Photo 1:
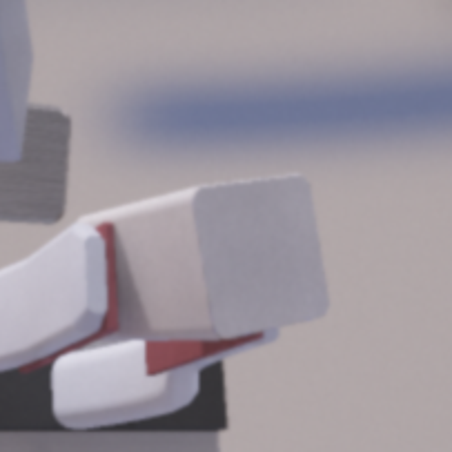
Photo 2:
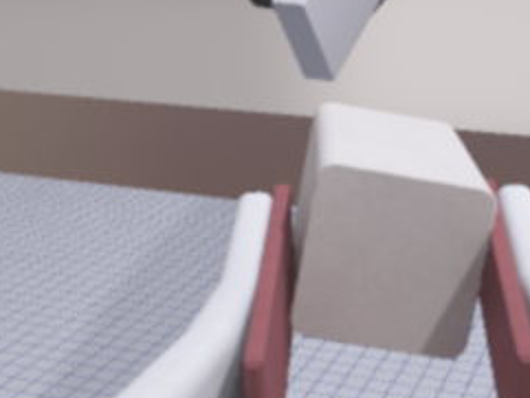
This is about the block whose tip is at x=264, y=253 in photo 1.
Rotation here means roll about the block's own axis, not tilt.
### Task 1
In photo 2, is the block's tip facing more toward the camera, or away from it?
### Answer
Away

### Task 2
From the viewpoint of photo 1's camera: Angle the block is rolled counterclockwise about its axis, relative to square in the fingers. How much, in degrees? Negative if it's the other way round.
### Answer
13

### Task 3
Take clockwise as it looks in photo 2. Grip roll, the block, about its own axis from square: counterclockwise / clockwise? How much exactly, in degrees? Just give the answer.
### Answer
Clockwise, 13°
